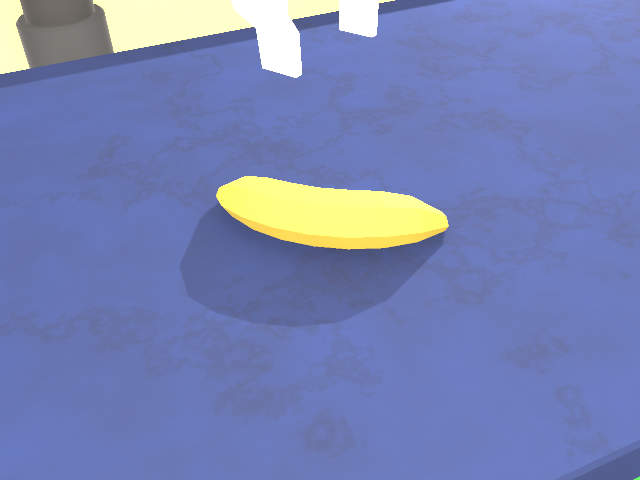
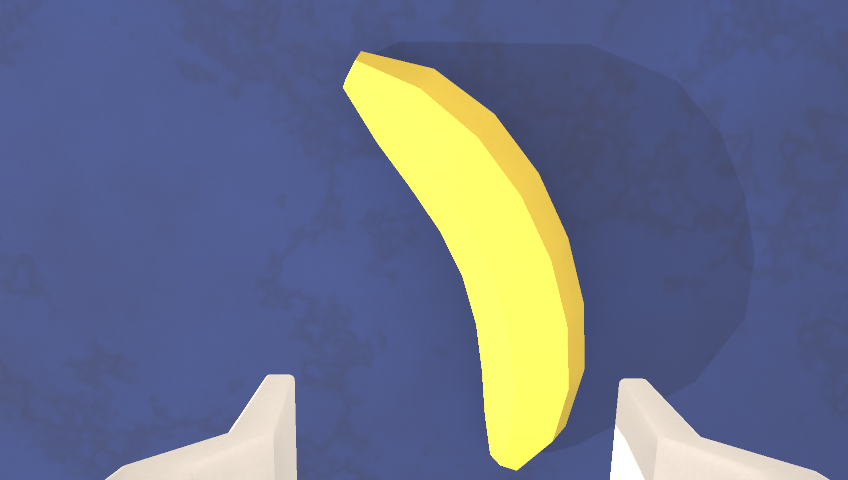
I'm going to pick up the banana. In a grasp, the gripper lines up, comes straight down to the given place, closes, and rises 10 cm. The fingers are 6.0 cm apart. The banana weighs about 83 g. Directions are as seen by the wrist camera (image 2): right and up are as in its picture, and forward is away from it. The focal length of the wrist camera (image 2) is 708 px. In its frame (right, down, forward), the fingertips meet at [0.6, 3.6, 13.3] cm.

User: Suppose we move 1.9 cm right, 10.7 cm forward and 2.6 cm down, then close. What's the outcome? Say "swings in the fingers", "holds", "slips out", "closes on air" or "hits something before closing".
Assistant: holds

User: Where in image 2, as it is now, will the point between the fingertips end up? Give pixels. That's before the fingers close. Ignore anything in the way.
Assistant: [496, 423]

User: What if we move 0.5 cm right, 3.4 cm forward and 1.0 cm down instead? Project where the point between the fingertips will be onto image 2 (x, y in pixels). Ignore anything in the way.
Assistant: [472, 437]

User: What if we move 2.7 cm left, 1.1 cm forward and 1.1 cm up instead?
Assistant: [320, 365]
